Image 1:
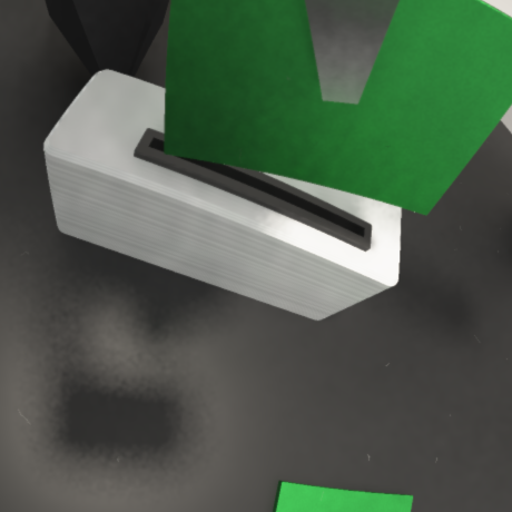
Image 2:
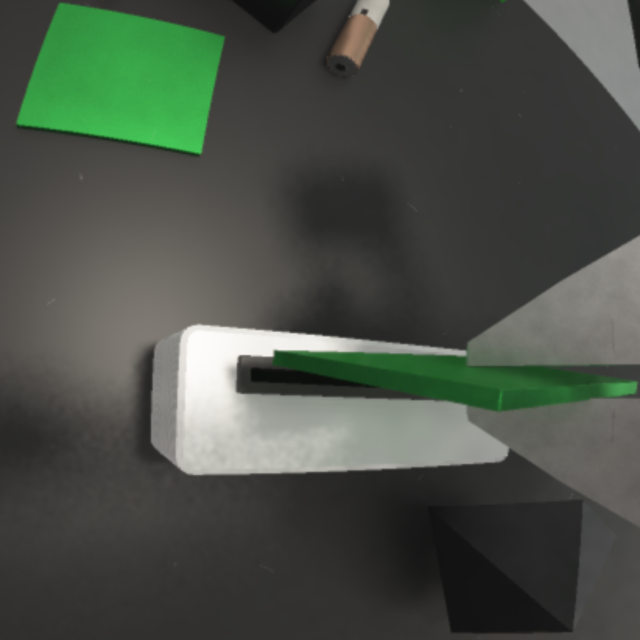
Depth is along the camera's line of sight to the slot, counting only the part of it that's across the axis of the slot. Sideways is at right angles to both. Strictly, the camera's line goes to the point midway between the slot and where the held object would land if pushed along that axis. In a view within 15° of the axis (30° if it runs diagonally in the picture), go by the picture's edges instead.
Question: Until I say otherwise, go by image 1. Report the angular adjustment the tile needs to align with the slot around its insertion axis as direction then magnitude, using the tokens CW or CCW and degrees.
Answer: CW 3
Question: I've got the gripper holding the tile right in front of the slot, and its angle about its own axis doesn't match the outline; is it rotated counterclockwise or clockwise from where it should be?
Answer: It's rotated 3° counterclockwise from where it should be.
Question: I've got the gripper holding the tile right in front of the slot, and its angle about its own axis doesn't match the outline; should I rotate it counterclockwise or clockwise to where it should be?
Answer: Rotate it 3° clockwise.
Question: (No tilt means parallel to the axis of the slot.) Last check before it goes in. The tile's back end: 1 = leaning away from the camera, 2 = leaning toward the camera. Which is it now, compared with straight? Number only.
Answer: 1
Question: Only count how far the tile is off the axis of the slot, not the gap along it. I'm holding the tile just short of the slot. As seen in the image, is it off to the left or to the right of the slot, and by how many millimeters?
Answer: To the right, 6.1 mm
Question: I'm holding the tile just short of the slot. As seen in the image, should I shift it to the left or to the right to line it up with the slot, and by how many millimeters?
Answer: To the left, 6.1 mm
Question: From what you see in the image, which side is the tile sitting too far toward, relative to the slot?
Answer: The right
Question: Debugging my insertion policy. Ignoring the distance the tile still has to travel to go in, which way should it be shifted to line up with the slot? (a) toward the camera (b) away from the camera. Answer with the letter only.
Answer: b
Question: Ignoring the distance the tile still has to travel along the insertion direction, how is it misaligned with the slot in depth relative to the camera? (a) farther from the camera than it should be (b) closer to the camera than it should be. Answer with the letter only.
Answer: b
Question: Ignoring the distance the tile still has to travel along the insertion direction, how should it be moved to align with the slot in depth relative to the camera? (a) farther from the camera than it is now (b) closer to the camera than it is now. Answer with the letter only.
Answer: a
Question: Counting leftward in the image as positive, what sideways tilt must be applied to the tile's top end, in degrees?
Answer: -16°
